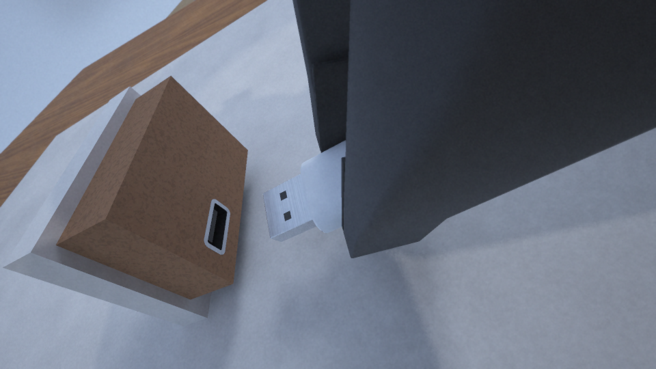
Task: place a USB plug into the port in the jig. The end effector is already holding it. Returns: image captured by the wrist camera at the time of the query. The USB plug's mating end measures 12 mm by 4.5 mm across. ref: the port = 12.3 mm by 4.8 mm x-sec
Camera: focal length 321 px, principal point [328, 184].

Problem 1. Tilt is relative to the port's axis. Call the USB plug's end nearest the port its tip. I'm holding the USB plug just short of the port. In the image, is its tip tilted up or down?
Down

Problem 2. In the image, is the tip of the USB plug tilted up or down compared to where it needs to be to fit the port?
down

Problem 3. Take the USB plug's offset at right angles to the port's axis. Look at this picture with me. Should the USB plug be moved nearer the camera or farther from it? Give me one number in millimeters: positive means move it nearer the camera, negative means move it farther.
-1.0 mm

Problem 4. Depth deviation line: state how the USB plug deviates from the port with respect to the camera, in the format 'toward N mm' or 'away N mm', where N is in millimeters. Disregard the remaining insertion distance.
toward 1.0 mm

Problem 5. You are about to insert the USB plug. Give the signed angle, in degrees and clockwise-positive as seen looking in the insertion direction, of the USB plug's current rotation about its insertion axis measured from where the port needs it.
-15°

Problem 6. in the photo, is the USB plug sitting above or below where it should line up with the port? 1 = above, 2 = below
2
